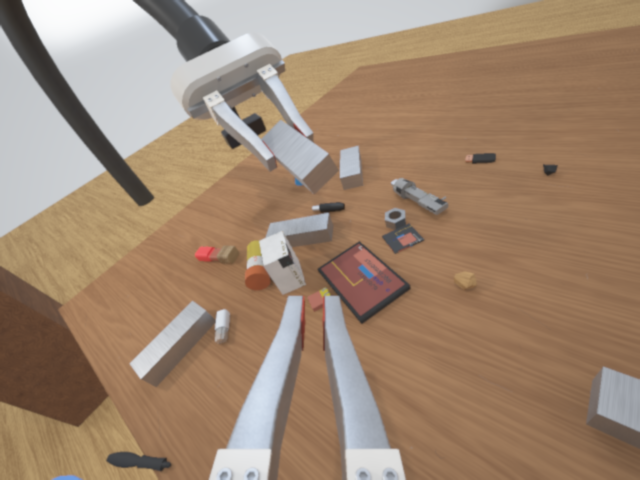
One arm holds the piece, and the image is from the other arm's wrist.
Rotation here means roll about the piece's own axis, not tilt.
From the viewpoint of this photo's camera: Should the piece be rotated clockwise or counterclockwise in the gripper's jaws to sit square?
clockwise

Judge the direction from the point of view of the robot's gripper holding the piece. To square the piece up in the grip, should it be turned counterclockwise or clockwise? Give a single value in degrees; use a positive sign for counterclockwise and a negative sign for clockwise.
16

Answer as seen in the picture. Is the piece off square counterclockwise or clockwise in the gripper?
counterclockwise

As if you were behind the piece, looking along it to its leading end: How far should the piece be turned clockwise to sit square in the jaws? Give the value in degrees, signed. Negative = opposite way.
-16
